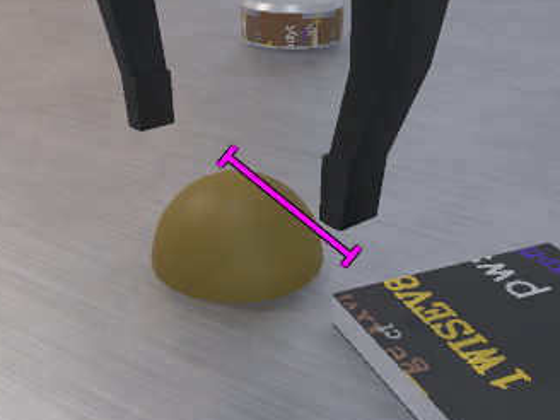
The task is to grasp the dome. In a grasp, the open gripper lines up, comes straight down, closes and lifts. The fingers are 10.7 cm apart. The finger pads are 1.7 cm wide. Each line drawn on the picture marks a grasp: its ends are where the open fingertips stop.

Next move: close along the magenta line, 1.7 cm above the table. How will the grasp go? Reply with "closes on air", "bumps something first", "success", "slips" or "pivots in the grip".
slips
